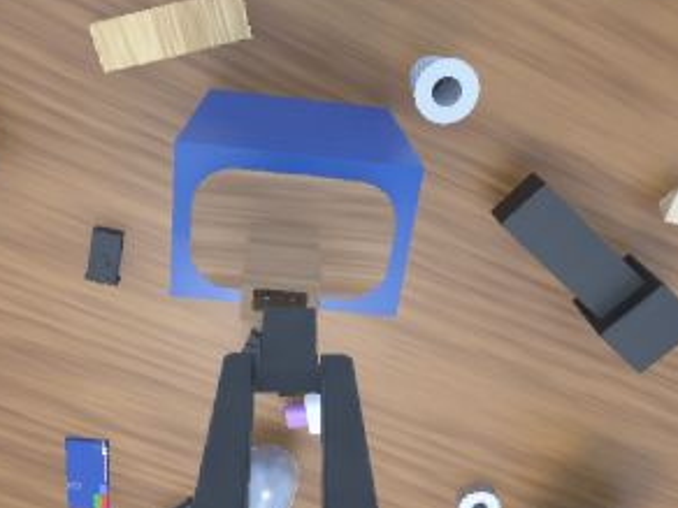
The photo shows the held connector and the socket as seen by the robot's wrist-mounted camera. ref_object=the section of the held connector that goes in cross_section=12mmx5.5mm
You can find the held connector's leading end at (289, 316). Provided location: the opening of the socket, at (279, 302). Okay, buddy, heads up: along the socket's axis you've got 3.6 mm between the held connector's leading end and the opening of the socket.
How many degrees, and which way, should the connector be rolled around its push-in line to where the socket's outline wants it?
5° clockwise.
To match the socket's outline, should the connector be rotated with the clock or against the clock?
with
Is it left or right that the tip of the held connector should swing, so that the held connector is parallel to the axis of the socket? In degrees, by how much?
0°
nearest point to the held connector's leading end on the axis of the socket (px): (279, 309)
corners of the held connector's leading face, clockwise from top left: (263, 305), (315, 306), (315, 326), (263, 325)
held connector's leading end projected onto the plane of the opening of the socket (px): (289, 308)
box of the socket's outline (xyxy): [251, 287, 308, 316]
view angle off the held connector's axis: 35°
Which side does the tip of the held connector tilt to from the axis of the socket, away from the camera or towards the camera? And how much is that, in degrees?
towards, 6°
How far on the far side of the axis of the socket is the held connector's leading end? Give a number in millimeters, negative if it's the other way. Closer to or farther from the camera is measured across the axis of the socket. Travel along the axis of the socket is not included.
1.7
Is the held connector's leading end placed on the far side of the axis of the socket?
yes
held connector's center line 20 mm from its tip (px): (288, 372)
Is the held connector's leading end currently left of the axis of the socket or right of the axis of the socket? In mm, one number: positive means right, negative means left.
2.4
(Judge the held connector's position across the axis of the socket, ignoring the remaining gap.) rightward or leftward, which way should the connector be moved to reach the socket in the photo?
leftward
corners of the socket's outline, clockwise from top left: (253, 287), (308, 292), (305, 316), (251, 311)
